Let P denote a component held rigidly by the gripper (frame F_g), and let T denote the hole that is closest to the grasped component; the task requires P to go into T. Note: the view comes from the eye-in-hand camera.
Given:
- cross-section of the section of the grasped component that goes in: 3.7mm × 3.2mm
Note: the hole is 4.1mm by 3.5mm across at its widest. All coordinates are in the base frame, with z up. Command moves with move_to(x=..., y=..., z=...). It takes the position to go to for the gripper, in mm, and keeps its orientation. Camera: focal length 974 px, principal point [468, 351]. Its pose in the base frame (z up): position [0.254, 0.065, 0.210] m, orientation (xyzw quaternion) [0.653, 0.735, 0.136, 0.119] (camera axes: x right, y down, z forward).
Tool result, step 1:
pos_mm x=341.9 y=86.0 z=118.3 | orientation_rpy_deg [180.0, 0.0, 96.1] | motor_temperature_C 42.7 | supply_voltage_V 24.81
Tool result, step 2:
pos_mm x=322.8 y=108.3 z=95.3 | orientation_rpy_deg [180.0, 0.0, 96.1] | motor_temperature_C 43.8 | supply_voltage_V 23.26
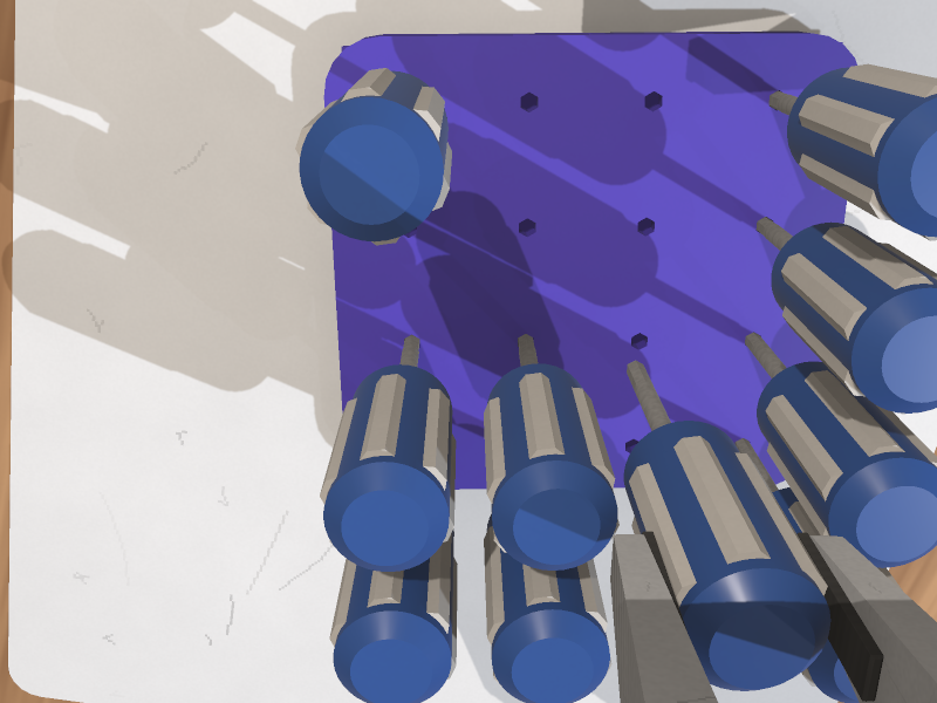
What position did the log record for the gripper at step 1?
x=341.9 y=86.0 z=118.3
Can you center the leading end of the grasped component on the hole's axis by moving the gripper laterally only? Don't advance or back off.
move_to(x=325.0, y=113.5, z=95.3)
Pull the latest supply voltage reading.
23.26 V
